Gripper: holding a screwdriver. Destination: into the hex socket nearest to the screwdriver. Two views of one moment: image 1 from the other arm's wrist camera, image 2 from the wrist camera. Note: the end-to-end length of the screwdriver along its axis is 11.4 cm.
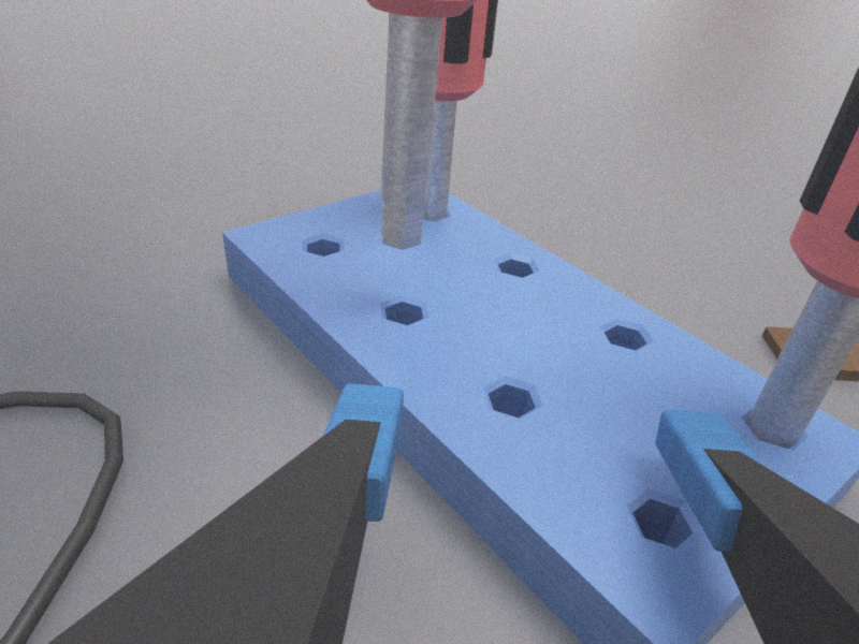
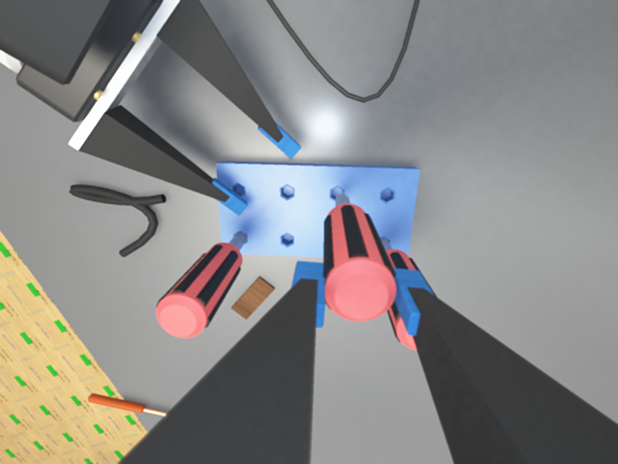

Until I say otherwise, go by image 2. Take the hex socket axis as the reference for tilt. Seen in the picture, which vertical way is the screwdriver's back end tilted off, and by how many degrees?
Down, 1.8°

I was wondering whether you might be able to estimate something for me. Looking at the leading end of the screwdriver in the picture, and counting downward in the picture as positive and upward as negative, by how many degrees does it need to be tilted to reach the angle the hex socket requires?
+1.8°

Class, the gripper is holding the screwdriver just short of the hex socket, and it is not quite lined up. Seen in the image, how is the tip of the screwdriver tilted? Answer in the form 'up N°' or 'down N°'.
up 1.8°

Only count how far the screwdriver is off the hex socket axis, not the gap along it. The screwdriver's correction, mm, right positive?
-2.5 mm
